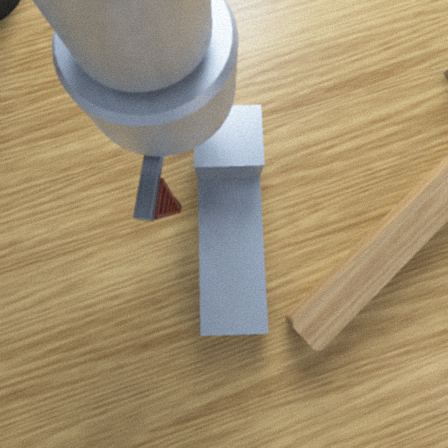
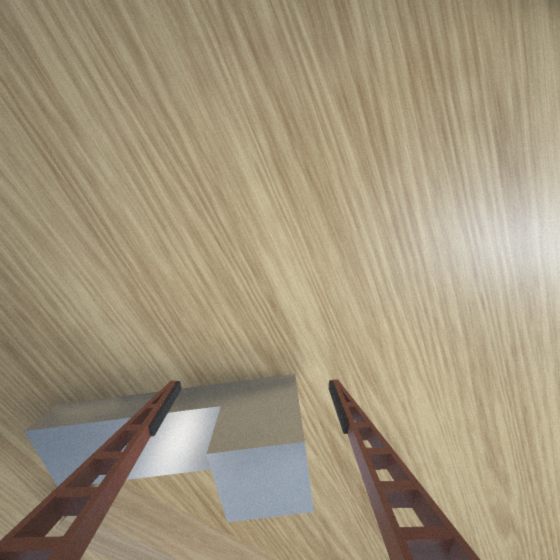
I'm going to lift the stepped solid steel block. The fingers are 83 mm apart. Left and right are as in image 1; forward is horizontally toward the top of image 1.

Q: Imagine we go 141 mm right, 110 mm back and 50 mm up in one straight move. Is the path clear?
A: No.
